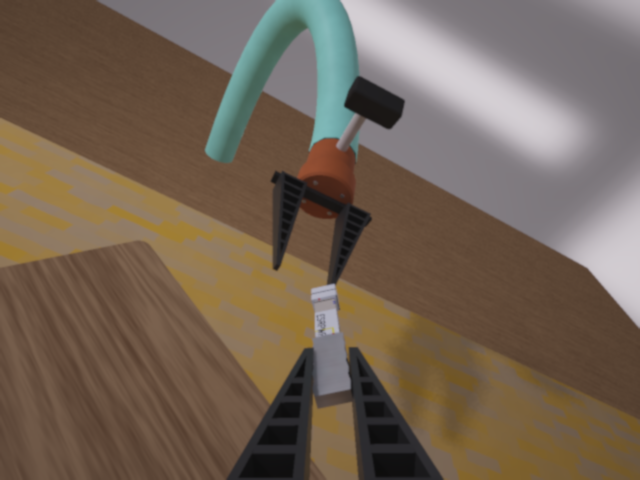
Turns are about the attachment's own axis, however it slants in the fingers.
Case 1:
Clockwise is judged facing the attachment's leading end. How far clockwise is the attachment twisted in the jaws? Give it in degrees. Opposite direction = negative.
11.2
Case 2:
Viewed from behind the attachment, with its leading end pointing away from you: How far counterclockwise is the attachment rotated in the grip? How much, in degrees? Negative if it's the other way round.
11.2
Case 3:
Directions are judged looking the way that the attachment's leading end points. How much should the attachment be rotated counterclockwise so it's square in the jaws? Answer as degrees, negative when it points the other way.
-11.2
